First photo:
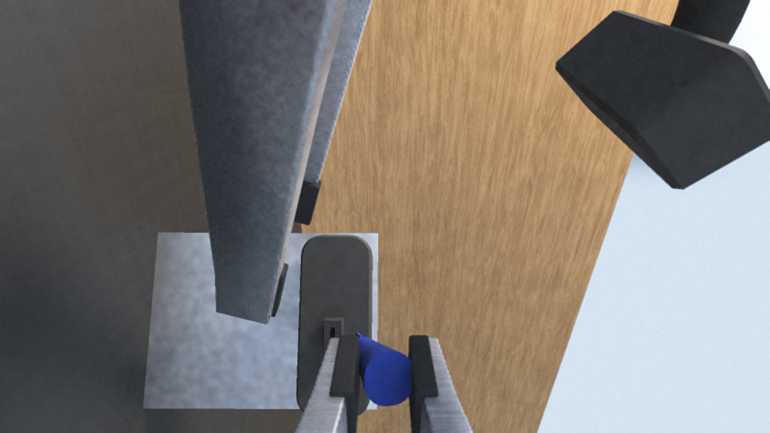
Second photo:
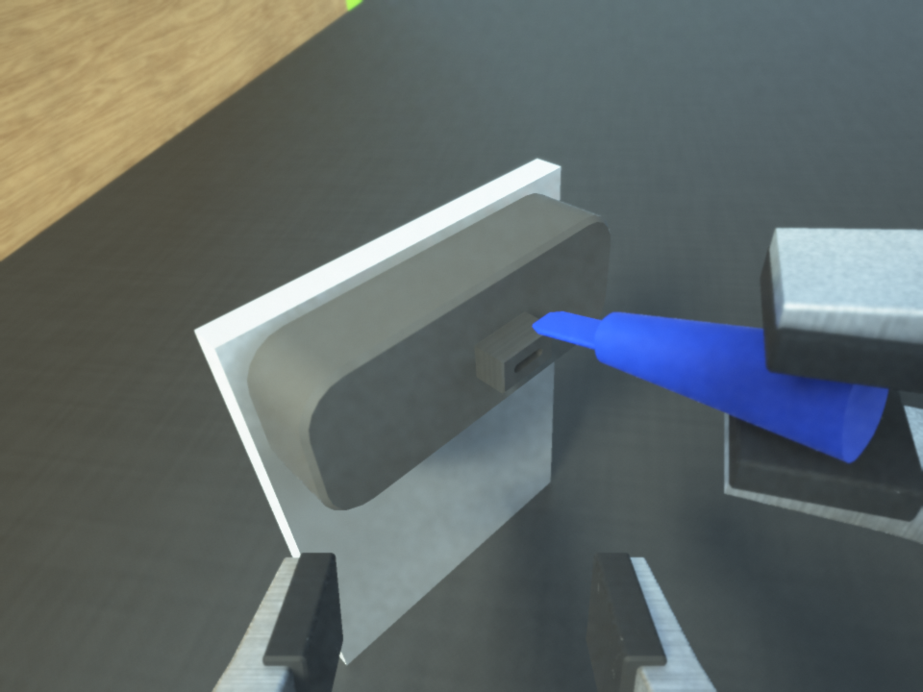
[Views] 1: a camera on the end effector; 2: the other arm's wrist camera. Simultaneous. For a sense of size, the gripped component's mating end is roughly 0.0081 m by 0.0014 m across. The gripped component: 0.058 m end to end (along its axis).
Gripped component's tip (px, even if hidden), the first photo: (356, 340)
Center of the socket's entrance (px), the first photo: (332, 336)
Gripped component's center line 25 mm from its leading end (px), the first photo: (367, 352)
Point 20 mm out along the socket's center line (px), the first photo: (325, 346)
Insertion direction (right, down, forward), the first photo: [0.00, 0.12, 0.99]
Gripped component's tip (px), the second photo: (541, 320)
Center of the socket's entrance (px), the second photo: (528, 360)
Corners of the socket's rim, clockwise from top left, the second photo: (514, 366), (542, 346), (542, 354), (514, 374)
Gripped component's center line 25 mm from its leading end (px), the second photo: (650, 347)
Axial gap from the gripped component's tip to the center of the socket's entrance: 3 mm
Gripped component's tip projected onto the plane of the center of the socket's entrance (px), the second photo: (531, 315)
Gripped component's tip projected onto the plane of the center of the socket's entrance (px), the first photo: (356, 339)

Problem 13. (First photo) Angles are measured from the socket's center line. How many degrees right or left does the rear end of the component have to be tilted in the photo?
15° left.

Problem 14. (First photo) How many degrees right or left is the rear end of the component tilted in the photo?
15° right.

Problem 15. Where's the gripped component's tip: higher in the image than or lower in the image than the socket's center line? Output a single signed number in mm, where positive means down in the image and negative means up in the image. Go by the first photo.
+1
